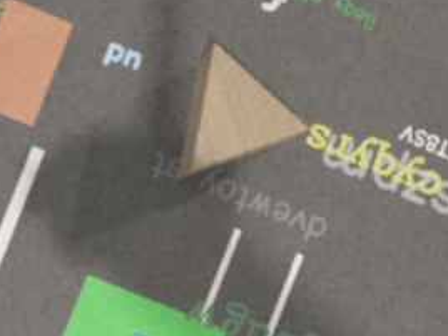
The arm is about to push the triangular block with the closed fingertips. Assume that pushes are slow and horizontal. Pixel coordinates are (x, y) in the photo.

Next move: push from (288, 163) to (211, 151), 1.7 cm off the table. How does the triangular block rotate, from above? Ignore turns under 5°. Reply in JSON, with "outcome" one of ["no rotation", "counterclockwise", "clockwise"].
{"outcome": "clockwise"}
